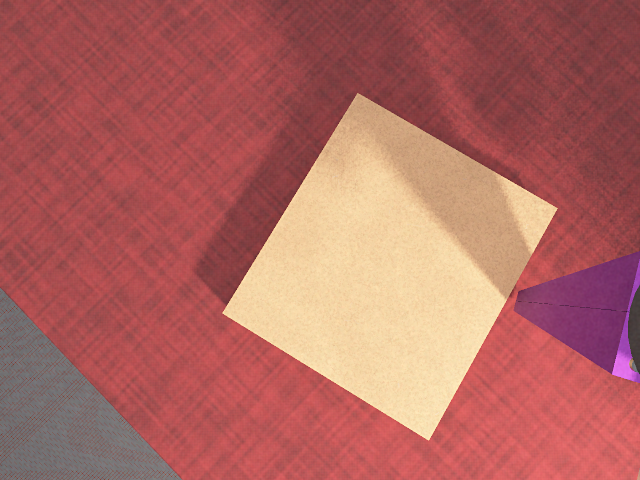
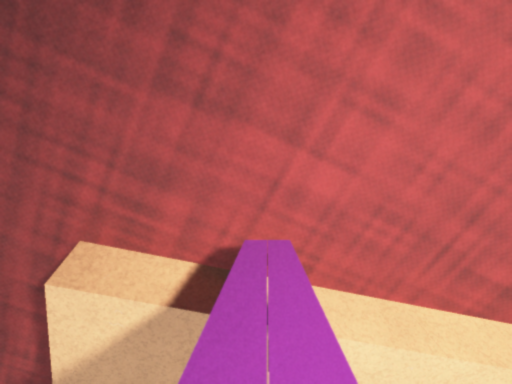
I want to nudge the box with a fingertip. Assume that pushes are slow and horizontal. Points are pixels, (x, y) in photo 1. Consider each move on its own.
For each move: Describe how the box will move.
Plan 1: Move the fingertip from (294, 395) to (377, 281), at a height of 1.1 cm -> It slides along with almost no turn.
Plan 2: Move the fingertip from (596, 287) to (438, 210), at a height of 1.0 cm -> It slides, and turns counterclockwise by about 25° (seen from above).
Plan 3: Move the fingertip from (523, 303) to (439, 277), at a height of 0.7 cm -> It slides along with almost no turn.
